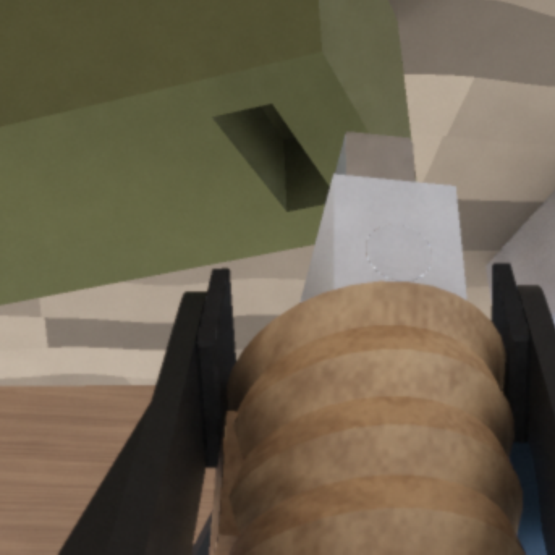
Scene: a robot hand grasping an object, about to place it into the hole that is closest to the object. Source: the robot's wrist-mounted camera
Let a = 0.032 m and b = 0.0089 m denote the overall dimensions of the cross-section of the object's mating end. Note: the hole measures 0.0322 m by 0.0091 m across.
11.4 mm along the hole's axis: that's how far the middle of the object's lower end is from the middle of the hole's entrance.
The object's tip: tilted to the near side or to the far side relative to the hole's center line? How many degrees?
9° to the far side
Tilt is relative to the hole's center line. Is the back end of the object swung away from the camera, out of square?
No
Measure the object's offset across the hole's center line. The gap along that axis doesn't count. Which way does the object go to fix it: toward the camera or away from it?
Away from the camera, 7 mm.
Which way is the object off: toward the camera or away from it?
Toward the camera, 7 mm.
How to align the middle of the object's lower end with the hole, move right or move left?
Left
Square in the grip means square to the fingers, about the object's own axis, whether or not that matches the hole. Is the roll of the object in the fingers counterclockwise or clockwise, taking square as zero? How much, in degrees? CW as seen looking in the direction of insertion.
11° clockwise
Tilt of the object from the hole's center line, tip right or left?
Right
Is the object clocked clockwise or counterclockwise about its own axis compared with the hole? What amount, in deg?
27° clockwise
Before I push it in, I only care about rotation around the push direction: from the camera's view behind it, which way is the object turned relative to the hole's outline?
Clockwise
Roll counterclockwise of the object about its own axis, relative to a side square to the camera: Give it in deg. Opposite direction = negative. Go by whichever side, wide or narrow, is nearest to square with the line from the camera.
-11
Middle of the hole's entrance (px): (280, 162)
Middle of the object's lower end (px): (357, 203)
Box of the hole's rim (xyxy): [211, 103, 340, 212]
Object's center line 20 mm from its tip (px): (360, 328)
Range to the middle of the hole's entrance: 17.1 cm
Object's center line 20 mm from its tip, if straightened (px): (368, 339)
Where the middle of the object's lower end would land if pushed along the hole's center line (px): (351, 134)
